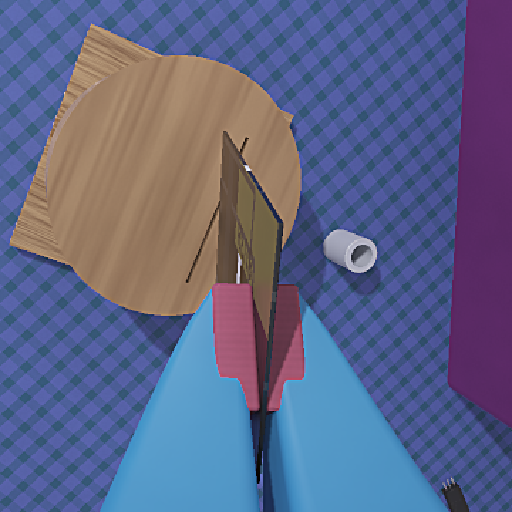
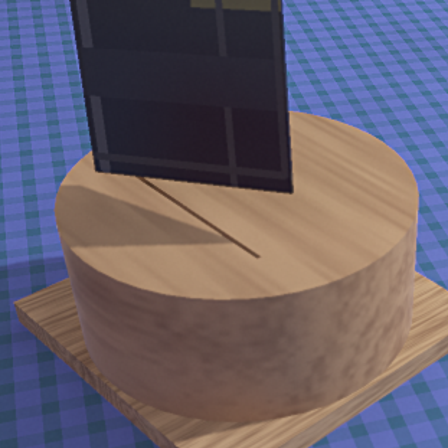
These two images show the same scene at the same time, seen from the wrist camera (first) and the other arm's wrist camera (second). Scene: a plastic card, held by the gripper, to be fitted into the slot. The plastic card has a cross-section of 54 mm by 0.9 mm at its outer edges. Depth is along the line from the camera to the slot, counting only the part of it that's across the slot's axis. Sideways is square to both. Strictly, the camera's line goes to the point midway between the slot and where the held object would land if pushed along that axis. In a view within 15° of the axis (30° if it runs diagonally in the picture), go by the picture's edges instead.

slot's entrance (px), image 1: [216, 211]
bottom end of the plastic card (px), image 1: [220, 211]
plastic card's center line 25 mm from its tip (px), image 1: [229, 239]
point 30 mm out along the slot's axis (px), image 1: [250, 230]
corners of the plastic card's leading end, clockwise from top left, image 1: [222, 134], [225, 134], [218, 281], [215, 281]
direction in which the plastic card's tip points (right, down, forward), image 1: [0.04, -0.33, 0.94]
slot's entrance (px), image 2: [187, 209]
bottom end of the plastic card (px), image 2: [191, 182]
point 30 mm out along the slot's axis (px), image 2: [171, 93]
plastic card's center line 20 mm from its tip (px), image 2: [182, 96]
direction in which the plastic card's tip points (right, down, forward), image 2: [-0.01, 0.90, 0.43]
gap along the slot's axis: 7.1 mm
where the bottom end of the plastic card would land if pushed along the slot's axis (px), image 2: [194, 208]
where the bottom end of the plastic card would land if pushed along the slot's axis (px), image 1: [213, 208]
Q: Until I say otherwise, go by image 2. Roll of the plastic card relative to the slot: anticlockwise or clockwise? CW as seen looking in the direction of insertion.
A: anticlockwise
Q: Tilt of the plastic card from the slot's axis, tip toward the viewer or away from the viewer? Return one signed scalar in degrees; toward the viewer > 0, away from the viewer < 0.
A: 16
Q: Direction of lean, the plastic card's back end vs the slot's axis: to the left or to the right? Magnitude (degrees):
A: 1° right
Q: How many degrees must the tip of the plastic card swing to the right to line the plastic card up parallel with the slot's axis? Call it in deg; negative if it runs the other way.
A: 1
